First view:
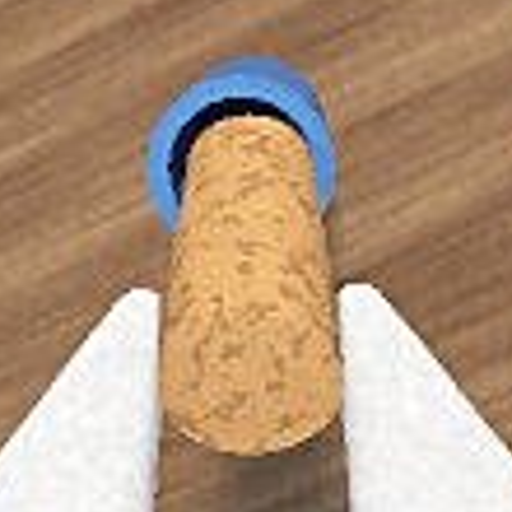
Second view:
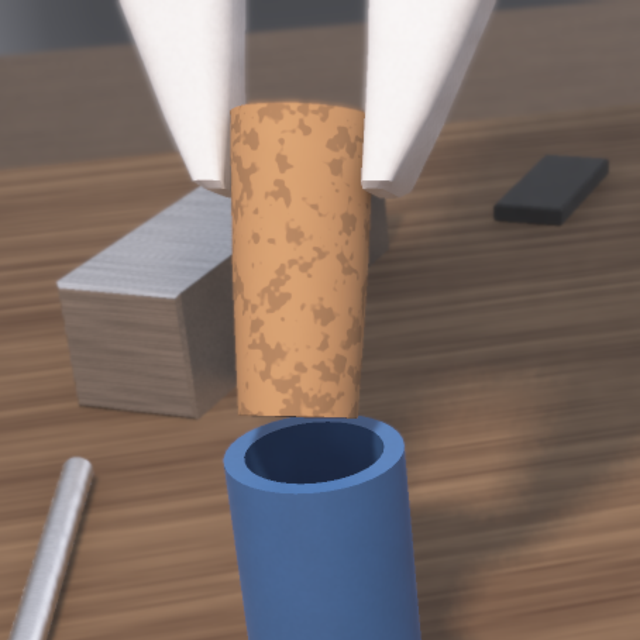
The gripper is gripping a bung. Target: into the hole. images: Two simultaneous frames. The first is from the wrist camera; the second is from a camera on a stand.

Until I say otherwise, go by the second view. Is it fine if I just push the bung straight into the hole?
No. Swing the bung's tail end 7° left and 25° towards the camera, pivoting on its tip. Move the bung 1.6 mm right. Then slide it straight in.
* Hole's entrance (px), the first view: (241, 169)
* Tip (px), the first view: (250, 169)
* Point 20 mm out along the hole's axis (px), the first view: (234, 190)
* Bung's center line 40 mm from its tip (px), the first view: (251, 386)
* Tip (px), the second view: (298, 416)
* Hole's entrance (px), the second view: (314, 451)
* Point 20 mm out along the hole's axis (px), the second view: (298, 314)
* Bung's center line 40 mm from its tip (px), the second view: (302, 116)
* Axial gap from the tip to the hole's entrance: 5.5 mm
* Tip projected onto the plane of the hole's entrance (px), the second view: (302, 453)
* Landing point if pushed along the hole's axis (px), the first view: (252, 163)
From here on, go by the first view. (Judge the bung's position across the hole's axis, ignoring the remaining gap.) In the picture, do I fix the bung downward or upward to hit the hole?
Fix it downward in the picture.
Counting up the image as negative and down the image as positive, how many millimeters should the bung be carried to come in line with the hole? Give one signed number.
+0.7 mm
